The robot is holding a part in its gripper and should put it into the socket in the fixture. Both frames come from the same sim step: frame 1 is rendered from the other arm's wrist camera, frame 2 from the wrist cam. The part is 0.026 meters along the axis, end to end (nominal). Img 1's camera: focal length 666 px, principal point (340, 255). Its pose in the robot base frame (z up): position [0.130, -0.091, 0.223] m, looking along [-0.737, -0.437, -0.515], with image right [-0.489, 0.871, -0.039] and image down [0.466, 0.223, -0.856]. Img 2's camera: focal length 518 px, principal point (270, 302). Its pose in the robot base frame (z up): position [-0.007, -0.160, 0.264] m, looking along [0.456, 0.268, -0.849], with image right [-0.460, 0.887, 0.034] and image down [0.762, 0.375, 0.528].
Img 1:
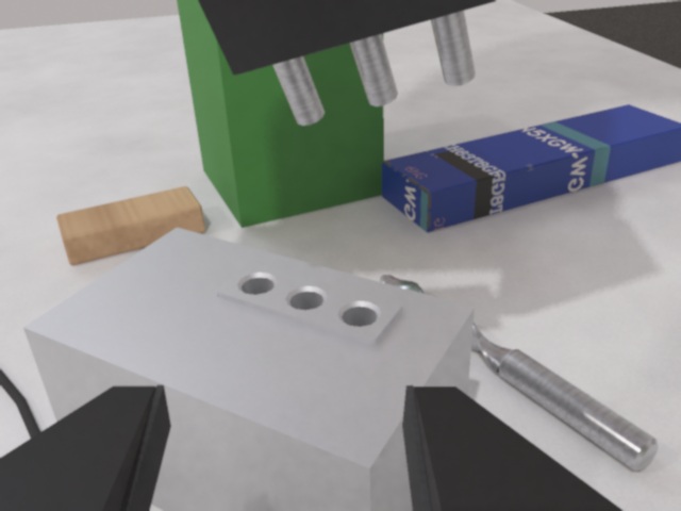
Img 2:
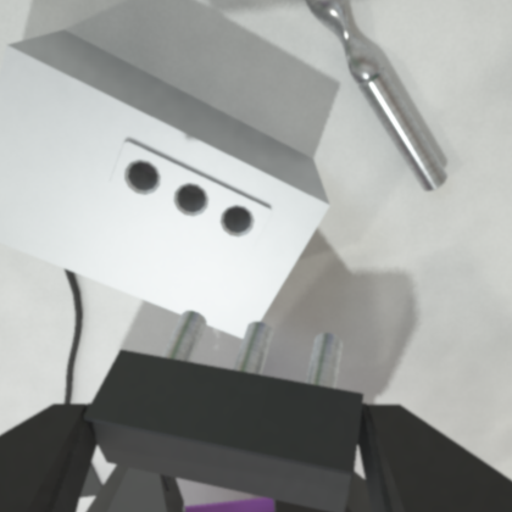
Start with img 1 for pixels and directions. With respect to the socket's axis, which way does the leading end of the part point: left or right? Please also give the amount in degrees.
15.4° right
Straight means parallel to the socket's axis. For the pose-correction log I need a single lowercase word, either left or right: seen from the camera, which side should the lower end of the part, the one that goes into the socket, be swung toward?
left
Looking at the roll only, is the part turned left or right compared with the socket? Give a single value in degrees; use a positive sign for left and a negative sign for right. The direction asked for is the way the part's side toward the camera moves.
-26.4
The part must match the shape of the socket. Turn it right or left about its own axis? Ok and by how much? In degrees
26.4° left
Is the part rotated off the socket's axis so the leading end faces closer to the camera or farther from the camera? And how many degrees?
13.9° farther
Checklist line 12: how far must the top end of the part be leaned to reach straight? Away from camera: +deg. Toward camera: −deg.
13.9°
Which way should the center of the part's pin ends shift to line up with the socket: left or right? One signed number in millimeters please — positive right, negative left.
-15
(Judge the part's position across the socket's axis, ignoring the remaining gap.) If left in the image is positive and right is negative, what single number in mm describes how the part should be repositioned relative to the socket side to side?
+15 mm
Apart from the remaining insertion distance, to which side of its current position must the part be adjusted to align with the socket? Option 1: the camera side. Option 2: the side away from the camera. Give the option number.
2
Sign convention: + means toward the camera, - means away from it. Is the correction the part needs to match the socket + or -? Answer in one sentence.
The correction is -.
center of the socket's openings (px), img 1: (306, 297)
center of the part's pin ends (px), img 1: (383, 97)
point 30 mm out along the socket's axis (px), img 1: (295, 158)
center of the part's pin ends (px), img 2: (260, 330)
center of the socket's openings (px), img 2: (191, 199)
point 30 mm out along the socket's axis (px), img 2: (175, 258)
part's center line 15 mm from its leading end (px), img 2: (237, 402)
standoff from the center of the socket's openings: 43 mm
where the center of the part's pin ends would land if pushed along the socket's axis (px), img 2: (257, 229)
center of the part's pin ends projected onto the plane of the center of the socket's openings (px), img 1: (384, 320)
